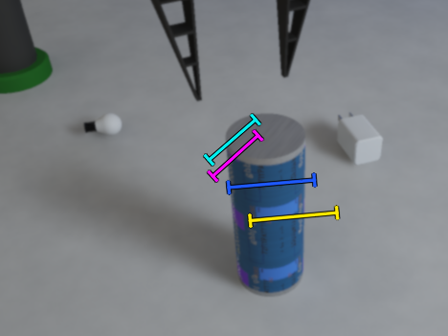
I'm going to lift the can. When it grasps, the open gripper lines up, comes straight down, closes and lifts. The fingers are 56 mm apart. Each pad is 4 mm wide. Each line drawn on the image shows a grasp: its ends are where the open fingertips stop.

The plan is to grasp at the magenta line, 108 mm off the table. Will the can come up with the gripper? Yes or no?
No
